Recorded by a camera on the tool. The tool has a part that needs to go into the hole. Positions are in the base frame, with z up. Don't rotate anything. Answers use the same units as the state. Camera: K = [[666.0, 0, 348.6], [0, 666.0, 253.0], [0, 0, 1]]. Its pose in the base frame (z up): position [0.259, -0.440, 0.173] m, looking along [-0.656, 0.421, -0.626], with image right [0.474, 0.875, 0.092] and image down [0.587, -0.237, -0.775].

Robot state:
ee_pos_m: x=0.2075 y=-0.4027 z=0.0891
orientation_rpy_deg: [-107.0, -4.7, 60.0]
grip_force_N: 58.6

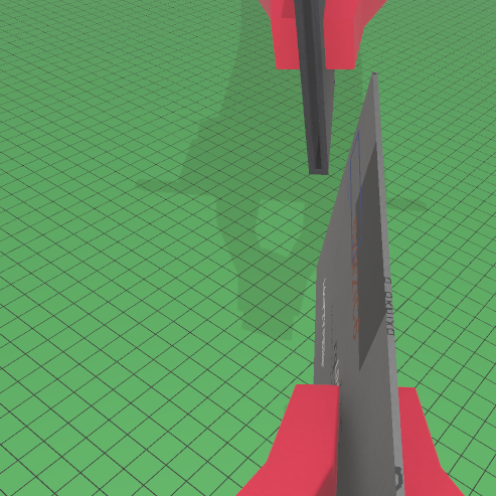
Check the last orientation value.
[-107.0, -4.7, 60.0]

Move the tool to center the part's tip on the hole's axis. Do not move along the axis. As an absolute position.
x=0.2046 y=-0.4104 z=0.0956
